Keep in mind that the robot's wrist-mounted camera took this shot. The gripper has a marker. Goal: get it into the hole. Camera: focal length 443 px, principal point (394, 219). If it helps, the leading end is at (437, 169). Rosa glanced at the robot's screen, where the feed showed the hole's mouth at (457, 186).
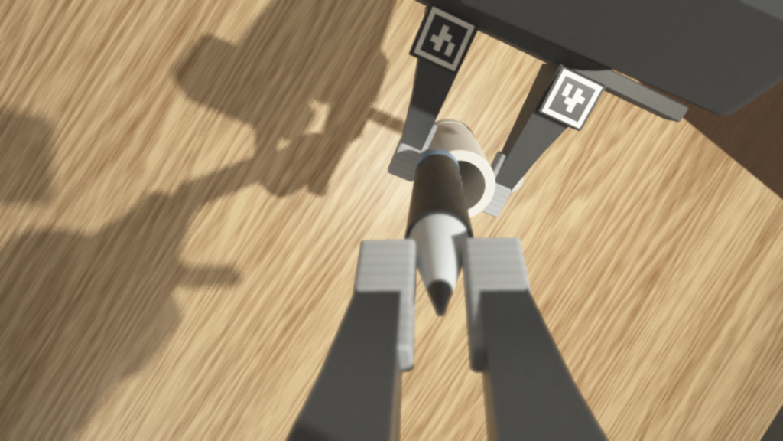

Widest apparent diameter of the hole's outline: 56 px
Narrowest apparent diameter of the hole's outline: 51 px
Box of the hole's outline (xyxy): [429, 160, 485, 212]
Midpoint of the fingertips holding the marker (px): (439, 251)
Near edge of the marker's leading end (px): (433, 151)
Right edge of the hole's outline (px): (485, 180)

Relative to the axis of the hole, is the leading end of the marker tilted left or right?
Right

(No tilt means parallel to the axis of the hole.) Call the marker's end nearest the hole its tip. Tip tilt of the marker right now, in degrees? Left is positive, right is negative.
-2°
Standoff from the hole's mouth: 0.7 mm
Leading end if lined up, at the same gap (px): (457, 187)

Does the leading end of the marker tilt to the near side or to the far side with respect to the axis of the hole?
Far side

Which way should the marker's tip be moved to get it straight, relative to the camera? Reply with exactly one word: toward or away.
toward
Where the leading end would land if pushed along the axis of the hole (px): (437, 168)

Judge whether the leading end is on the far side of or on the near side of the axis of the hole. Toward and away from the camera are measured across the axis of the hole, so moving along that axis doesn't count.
Near side

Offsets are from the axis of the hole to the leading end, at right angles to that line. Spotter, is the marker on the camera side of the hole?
Yes
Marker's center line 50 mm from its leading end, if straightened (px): (448, 235)
